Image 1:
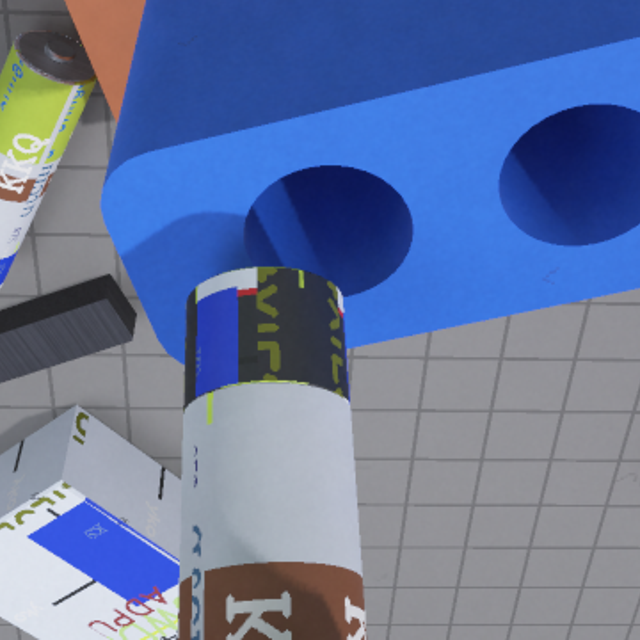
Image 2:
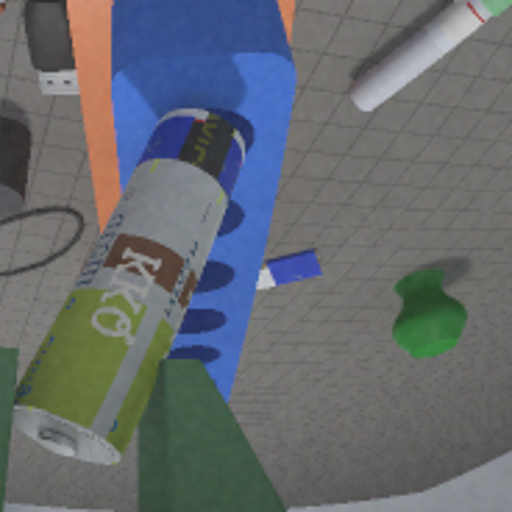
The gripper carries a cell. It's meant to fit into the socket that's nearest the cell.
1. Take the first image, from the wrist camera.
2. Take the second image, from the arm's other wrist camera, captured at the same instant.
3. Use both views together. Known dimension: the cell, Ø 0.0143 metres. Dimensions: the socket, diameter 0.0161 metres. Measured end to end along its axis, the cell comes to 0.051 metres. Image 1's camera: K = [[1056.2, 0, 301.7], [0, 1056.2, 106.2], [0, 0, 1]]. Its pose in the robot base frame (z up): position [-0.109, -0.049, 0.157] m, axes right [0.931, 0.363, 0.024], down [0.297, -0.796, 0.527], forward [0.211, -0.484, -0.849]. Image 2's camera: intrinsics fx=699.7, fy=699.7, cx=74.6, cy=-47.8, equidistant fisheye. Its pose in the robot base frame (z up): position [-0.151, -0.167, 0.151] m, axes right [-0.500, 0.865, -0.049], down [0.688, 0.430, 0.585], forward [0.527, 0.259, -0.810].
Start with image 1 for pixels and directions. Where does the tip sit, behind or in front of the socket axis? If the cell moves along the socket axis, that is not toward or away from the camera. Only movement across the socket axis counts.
Behind
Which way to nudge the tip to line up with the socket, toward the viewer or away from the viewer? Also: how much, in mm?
Toward, 3 mm
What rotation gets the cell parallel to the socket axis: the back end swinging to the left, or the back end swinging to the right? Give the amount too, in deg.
Left, 1°
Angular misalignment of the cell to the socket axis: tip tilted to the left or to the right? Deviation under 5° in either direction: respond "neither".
neither
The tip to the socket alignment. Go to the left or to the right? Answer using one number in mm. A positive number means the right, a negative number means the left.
6
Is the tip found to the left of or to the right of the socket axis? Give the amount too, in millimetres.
Left, 6 mm
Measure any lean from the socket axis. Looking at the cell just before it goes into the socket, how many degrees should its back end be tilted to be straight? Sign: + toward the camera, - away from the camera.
+22°
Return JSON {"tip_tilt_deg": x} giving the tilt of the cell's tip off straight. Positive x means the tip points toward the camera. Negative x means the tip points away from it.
{"tip_tilt_deg": 22}
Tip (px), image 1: (264, 300)
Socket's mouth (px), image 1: (328, 234)
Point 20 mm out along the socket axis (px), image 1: (340, 395)
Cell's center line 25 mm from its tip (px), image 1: (271, 594)
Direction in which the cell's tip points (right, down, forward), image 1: [-0.04, -0.80, 0.59]
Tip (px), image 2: (200, 141)
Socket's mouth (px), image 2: (206, 140)
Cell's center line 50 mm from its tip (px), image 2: (60, 438)
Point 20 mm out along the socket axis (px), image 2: (216, 244)
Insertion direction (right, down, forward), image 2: [0.05, -0.58, 0.81]
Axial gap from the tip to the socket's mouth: 5 mm
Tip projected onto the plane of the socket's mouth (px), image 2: (198, 115)
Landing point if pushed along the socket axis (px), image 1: (265, 262)
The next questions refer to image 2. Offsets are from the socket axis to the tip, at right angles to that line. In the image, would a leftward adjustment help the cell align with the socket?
No
